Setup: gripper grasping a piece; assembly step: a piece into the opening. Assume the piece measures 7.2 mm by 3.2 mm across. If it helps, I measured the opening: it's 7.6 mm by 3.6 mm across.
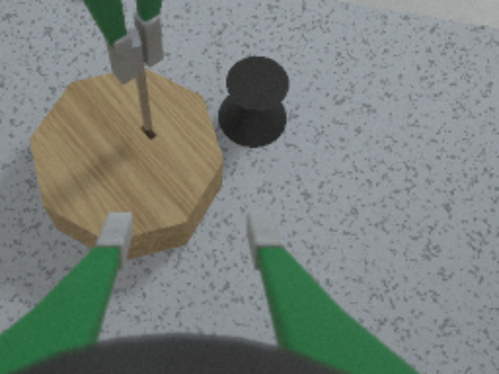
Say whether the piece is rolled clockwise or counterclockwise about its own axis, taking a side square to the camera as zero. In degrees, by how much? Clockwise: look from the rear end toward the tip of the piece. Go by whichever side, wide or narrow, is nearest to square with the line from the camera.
Hard to tell from this view: somewhere between 20 degrees clockwise and 11 degrees counterclockwise. I'd look again from closer, or from another side.

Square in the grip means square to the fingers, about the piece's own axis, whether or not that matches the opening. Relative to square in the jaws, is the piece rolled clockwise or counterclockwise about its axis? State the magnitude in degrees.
Can't tell exactly from this view: somewhere between 44 degrees clockwise and 13 degrees clockwise. I'd look again from closer, or from another side.

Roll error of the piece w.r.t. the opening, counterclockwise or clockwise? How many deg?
Hard to tell from this view: probably between 34 degrees clockwise and 4 degrees clockwise. A closer look or another angle would help.

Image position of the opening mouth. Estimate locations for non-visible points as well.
[148, 131]

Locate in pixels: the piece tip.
[147, 122]

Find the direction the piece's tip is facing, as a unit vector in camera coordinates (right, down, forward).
[0.00, 0.39, 0.92]

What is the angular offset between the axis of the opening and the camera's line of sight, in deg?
27

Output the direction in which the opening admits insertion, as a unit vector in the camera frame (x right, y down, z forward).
[0.00, 0.39, 0.92]

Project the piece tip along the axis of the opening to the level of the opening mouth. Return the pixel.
[148, 134]

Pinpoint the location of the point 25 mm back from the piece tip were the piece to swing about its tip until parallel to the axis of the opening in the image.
[142, 91]
